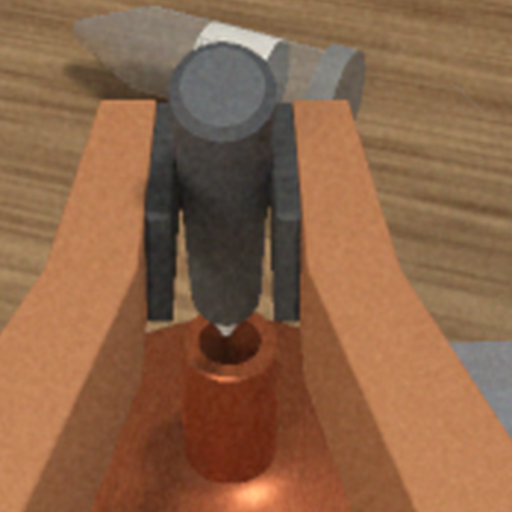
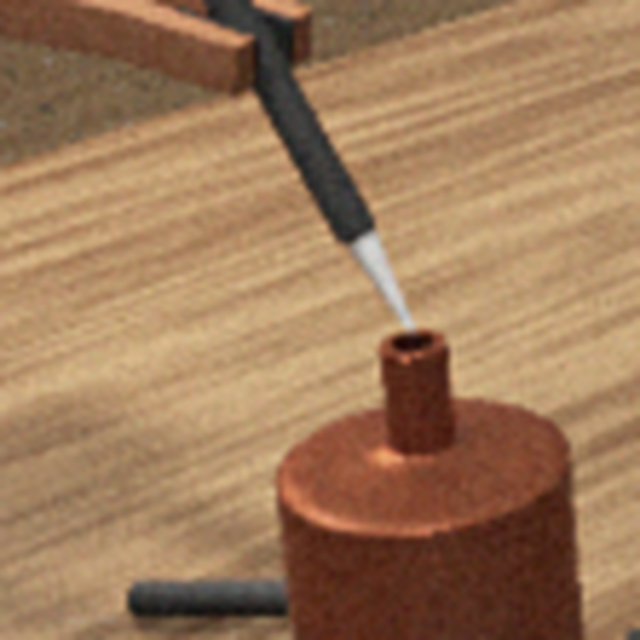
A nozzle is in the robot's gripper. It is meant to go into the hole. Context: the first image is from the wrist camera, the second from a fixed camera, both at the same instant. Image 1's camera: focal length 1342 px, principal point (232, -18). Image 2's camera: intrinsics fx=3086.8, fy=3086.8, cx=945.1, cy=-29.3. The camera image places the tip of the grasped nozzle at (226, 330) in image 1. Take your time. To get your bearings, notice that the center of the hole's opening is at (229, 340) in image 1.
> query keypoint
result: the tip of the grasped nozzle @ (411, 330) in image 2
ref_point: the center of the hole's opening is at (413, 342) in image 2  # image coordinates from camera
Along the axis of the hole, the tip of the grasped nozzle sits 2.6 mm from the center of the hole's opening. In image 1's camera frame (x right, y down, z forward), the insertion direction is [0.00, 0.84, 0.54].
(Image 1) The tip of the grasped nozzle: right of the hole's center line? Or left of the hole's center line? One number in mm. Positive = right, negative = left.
-0.4
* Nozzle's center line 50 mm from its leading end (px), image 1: (225, 231)
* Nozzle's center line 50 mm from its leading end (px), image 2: (295, 123)
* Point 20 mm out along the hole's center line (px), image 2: (405, 255)
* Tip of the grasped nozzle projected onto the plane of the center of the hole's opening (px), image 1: (226, 343)
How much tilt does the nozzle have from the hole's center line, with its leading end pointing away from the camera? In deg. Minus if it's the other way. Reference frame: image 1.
30
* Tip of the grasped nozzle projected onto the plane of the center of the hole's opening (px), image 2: (412, 341)
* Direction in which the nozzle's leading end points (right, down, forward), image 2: [0.48, 0.88, 0.05]
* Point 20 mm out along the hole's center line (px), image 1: (229, 240)
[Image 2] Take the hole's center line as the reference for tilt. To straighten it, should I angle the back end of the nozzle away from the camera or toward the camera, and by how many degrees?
Toward the camera, 20 degrees
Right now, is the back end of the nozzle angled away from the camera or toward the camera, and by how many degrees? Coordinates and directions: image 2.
Away from the camera, 20 degrees
